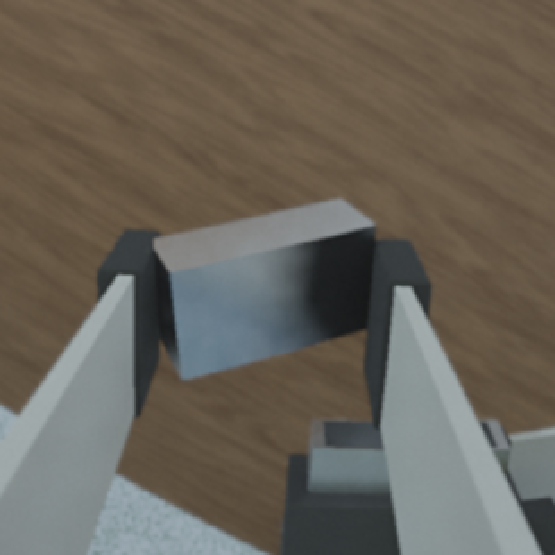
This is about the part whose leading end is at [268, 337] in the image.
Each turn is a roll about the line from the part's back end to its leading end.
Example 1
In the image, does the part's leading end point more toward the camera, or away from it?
away
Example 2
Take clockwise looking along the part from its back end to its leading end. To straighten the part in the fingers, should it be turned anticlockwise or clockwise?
clockwise
